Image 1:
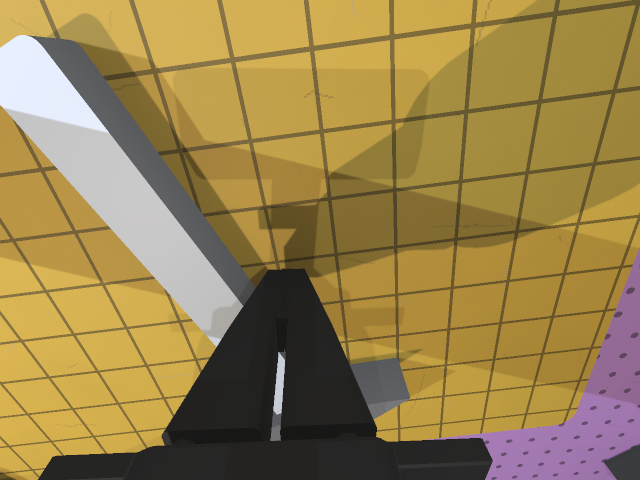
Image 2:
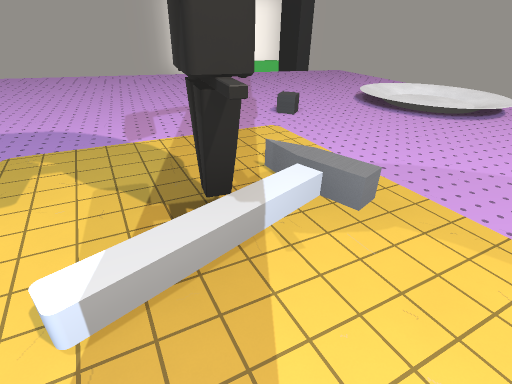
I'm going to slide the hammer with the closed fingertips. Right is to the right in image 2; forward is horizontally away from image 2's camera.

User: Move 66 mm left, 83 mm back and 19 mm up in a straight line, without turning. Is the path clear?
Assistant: Yes
